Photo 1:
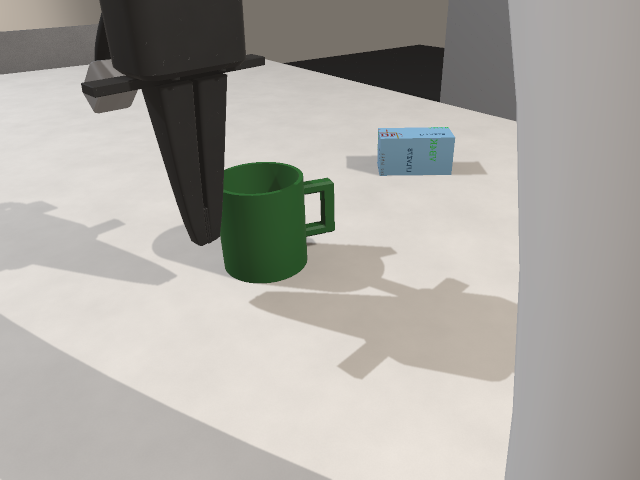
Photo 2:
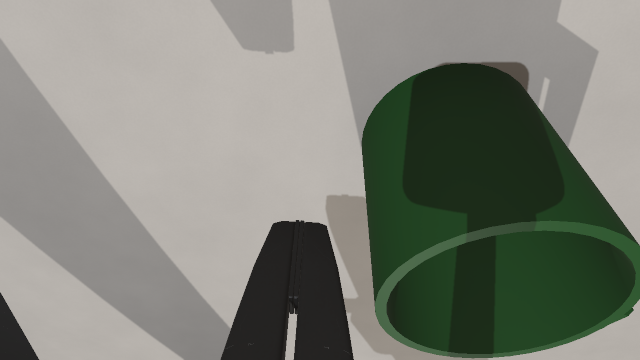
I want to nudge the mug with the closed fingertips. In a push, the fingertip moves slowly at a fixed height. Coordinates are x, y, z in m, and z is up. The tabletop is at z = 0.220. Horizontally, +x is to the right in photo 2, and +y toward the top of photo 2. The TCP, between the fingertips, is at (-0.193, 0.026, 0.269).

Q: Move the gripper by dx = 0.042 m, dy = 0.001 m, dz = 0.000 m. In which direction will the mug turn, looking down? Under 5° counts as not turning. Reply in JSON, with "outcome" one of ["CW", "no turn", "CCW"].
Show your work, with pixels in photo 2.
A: The push goes from (300, 229) to (415, 230).
In photo 2, it goes mostly right.
The center of mass is at (475, 200). Projected to the push's height, it's at (487, 230).
The push's line passes through the center of mass.
Pushing right, through the center of mass, slides it with almost no turn.
Answer: {"outcome": "no turn"}
